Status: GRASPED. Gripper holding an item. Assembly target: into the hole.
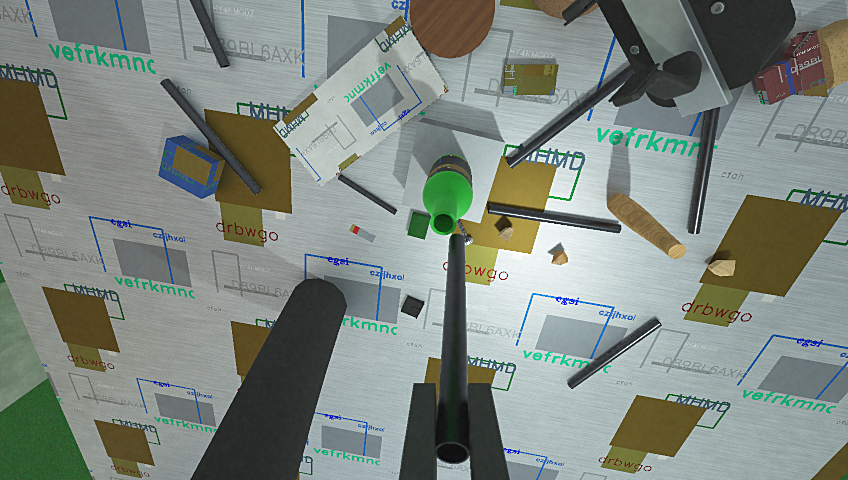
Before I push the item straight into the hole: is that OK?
Not yet. Shift the item 10 mm to the left and 11 mm nearer to the camera. Then slide it straight in.
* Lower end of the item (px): x=456, y=240
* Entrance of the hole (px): x=443, y=223
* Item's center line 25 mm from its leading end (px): x=456, y=258
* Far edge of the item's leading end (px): x=456, y=247
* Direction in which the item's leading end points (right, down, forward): [0.09, -0.44, 0.89]
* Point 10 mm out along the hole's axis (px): x=442, y=229
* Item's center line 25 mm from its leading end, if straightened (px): x=455, y=257
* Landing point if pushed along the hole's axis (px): x=456, y=239
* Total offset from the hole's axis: 15 mm
